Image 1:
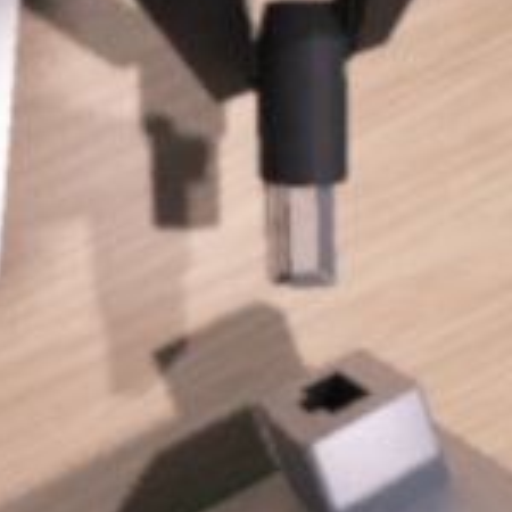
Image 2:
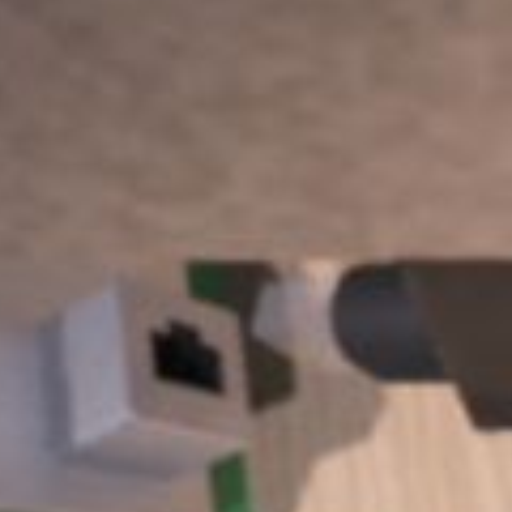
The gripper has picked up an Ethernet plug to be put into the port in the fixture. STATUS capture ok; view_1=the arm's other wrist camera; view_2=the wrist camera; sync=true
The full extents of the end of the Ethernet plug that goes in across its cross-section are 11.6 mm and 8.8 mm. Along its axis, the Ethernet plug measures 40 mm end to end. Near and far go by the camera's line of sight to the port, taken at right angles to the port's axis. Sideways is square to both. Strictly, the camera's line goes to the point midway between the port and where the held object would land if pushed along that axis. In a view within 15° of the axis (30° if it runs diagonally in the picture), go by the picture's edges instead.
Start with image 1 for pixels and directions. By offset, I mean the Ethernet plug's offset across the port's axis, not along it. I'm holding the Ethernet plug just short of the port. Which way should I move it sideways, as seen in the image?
Left.
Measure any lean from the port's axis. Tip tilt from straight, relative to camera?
7° toward the camera.
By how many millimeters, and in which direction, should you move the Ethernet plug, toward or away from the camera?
1.1 mm toward the camera
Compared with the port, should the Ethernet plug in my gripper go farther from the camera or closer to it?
It should go closer to the camera.
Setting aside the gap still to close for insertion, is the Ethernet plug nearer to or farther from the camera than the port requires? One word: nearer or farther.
farther
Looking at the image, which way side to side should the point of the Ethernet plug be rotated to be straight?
Right
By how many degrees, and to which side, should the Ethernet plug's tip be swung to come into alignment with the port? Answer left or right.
18 degrees, right
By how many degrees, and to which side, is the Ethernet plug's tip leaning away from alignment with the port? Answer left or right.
18 degrees, left
